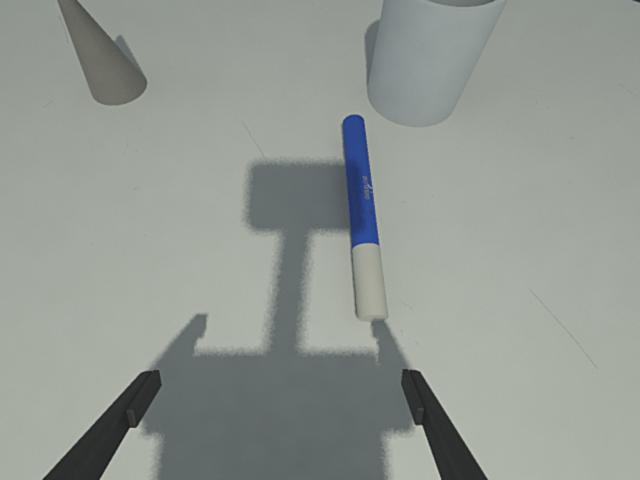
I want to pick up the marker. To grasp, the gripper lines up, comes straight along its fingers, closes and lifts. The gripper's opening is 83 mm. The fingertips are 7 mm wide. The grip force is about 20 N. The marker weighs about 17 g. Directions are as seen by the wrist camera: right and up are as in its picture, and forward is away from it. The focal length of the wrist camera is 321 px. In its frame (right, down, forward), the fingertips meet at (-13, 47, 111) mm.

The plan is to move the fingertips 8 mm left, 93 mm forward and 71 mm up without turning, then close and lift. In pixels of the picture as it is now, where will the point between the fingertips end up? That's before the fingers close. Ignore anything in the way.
(286, 203)

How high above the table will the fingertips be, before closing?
4 mm

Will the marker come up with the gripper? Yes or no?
No

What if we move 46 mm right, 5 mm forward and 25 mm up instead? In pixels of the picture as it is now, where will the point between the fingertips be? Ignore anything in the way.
(410, 301)

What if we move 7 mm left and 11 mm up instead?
(263, 343)

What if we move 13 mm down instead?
(282, 414)

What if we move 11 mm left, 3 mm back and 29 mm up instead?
(247, 295)
